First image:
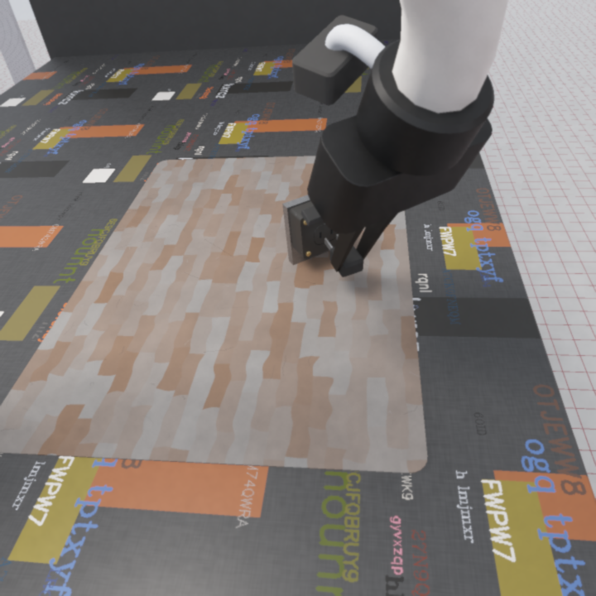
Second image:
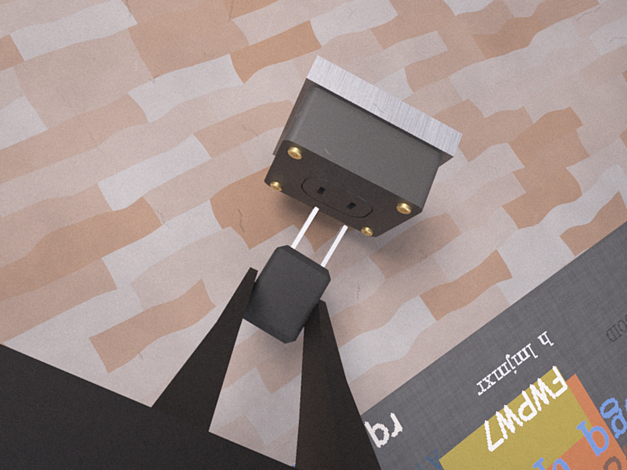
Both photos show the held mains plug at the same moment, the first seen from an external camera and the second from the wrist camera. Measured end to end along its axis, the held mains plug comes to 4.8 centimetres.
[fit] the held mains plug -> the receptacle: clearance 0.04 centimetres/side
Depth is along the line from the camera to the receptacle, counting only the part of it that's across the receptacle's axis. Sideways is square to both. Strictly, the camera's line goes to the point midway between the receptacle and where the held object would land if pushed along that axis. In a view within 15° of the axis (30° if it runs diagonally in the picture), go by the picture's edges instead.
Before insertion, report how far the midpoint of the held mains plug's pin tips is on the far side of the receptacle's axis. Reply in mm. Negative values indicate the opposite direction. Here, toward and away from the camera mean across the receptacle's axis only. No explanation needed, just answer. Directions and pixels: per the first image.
3.3
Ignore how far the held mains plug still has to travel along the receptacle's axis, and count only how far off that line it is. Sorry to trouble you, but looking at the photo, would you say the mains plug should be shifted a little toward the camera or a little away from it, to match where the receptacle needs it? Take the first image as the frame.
toward
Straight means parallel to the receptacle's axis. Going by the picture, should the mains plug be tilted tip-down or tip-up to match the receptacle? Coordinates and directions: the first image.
tip-down
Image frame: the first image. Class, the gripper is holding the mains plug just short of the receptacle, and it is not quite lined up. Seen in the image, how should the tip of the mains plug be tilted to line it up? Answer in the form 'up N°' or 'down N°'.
down 9°
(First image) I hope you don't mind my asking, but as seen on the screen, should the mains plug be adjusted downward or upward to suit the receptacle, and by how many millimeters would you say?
Upward, 0.8 mm
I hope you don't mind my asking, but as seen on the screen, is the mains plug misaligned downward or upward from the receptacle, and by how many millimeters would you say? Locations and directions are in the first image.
Downward, 0.8 mm
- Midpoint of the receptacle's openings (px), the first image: (326, 233)
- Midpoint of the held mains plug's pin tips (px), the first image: (331, 238)
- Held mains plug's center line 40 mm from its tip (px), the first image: (349, 264)
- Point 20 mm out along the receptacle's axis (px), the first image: (337, 242)
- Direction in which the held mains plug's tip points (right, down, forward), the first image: [-0.39, -0.66, 0.64]
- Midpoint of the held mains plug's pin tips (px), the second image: (330, 217)
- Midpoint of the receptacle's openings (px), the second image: (336, 198)
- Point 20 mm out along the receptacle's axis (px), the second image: (315, 245)
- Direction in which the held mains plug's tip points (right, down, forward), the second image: [0.51, -0.84, 0.19]
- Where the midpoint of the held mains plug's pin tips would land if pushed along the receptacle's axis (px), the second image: (337, 202)
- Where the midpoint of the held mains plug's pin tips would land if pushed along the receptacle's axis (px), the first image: (327, 235)
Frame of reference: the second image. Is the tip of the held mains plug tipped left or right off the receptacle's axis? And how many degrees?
Right, 7°
